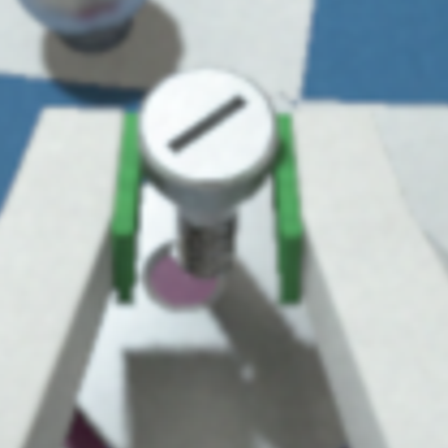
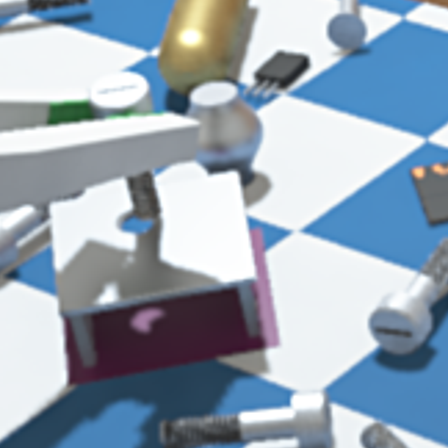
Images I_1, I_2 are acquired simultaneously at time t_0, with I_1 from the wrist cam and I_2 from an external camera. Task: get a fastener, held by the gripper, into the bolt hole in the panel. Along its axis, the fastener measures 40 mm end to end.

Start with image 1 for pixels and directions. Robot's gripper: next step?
Move the fastener 2.9 mm left and 2.4 mm toward the camera. Then push it straight in.
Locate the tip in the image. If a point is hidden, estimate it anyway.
(205, 254)
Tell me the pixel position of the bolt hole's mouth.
(183, 276)
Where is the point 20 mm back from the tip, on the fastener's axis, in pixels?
(206, 196)
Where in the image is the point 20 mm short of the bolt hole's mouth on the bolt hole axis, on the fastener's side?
(181, 220)
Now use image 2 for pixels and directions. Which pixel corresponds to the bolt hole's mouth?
(135, 221)
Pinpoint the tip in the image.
(148, 212)
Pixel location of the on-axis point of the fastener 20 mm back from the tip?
(133, 152)
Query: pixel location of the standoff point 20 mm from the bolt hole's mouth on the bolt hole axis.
(120, 161)
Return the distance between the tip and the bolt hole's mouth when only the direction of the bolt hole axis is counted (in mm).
2.0
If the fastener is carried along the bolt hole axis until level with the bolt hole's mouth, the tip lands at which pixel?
(149, 218)
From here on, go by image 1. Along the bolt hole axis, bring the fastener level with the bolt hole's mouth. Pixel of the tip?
(205, 259)
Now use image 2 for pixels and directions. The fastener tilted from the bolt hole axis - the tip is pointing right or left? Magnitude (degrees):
0°
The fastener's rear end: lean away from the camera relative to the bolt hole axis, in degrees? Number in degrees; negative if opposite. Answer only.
0
